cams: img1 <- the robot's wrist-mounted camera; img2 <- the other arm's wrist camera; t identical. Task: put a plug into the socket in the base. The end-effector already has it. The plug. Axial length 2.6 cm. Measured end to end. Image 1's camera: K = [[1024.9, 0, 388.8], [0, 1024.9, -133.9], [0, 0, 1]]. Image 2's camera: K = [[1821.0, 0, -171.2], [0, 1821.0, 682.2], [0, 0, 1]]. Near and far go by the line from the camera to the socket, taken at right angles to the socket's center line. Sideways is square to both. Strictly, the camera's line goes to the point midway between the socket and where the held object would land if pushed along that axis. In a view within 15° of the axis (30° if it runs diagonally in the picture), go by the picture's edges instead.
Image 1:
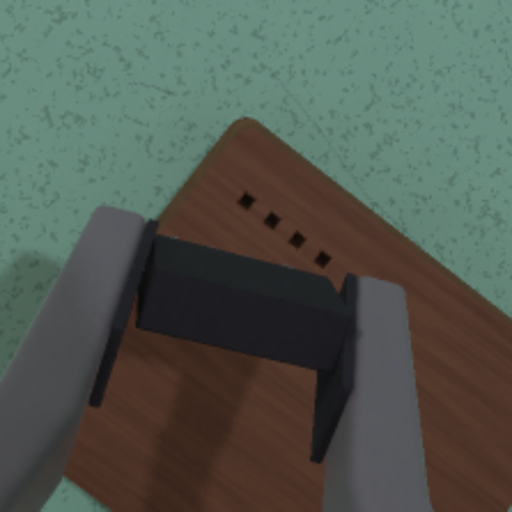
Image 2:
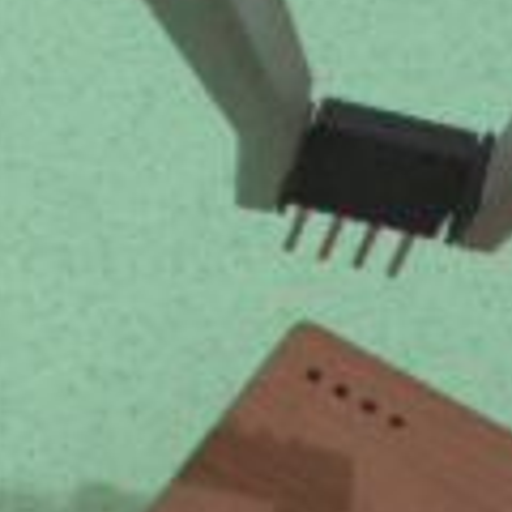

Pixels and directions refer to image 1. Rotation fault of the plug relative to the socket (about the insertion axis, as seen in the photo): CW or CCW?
CCW

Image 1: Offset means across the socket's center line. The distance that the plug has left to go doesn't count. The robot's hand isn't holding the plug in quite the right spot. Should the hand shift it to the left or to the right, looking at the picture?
It should shift it to the right.

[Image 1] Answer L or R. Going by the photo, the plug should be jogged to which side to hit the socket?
R

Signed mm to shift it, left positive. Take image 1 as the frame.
-9.6 mm

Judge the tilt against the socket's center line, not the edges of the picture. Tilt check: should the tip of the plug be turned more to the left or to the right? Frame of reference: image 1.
right

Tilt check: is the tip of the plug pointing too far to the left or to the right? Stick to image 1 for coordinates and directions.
left

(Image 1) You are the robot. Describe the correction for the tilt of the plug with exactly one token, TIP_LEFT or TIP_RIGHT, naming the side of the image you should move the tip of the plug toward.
TIP_RIGHT

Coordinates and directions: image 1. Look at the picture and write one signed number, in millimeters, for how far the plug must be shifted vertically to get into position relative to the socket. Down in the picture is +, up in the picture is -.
+3.9 mm
